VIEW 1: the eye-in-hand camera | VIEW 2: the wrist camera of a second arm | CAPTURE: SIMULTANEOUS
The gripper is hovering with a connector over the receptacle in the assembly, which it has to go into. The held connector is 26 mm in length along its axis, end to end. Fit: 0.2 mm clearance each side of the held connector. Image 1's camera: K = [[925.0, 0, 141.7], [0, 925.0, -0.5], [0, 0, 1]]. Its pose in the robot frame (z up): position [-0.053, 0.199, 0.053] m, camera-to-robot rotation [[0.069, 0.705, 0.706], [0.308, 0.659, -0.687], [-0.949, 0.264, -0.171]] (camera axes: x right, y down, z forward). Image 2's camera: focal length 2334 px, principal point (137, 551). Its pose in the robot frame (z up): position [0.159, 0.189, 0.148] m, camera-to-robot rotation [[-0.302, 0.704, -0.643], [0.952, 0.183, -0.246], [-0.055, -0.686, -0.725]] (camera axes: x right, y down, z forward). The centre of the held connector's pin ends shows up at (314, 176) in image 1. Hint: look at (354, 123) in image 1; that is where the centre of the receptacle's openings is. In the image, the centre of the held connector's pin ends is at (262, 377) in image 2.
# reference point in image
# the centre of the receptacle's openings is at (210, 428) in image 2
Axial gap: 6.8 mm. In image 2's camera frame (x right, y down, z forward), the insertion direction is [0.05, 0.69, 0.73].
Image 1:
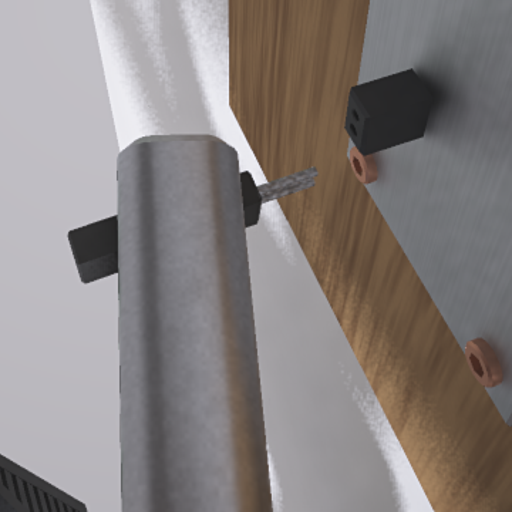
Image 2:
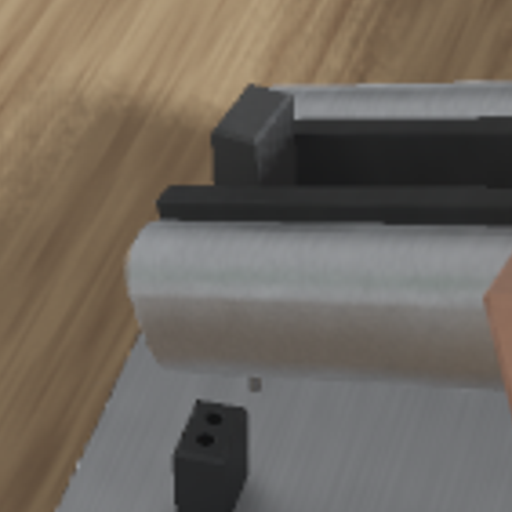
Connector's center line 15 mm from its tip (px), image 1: (178, 222)
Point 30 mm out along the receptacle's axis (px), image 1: (88, 206)
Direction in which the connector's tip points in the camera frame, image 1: [0.95, -0.29, 0.15]
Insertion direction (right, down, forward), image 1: [0.95, -0.26, 0.17]
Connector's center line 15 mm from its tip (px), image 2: (256, 231)
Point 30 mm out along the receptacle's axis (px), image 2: (196, 125)
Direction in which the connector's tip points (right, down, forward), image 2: [0.07, 0.66, 0.75]
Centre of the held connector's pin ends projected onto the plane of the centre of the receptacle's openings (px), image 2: (263, 440)
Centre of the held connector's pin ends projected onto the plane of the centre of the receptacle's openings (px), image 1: (374, 156)

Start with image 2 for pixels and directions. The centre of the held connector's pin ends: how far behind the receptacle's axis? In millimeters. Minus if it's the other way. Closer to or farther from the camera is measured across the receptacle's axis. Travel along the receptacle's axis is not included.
-1.6

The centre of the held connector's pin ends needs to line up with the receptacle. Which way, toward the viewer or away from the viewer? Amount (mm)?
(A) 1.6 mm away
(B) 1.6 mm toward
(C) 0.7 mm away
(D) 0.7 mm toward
A

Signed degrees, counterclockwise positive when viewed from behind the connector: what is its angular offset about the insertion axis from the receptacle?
-10

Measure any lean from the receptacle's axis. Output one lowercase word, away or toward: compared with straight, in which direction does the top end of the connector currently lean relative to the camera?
toward

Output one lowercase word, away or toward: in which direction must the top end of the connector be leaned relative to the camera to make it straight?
away

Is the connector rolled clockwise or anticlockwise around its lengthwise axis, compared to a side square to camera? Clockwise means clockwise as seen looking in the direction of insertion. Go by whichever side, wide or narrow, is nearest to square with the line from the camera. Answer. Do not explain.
Clockwise

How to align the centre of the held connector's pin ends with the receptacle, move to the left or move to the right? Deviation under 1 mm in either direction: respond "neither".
Left

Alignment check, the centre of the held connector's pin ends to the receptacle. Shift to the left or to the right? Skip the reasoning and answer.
Left

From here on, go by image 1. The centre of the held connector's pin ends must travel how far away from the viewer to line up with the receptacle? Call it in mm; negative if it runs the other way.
2.2

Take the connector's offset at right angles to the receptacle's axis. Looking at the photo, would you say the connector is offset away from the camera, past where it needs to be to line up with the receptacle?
No
